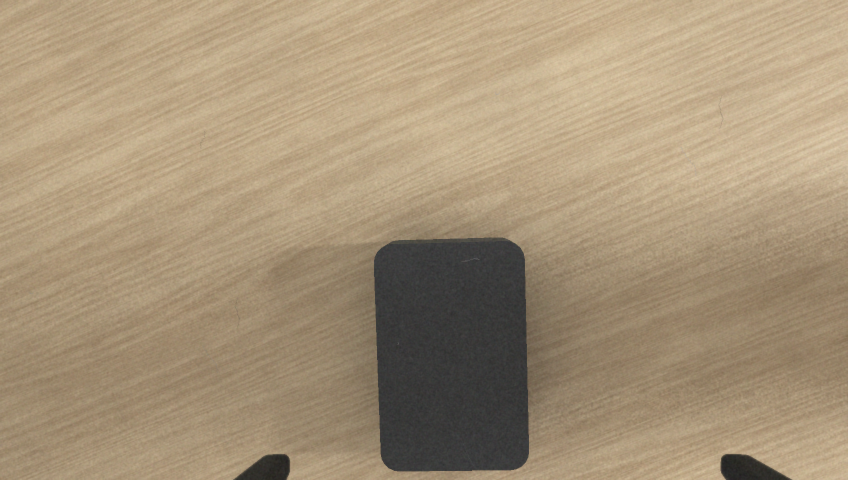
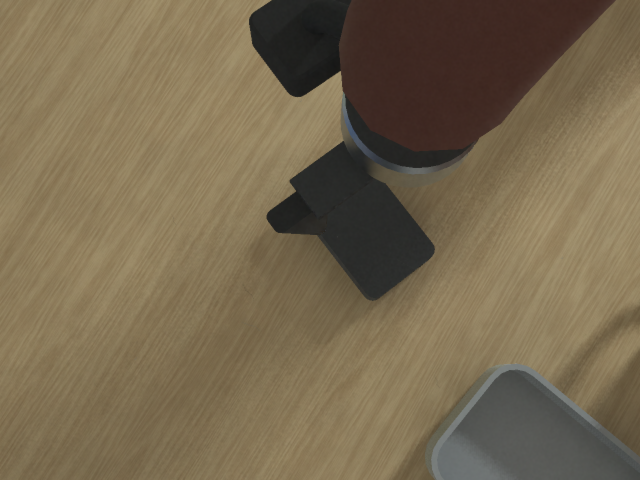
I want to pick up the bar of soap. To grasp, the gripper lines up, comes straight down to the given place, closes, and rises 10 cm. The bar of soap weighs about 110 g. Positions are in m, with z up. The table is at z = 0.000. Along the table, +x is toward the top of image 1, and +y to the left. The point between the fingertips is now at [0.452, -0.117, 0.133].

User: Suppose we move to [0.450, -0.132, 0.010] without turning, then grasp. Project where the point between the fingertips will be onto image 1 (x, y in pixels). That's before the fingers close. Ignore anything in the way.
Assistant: [511, 342]

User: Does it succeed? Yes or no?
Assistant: No
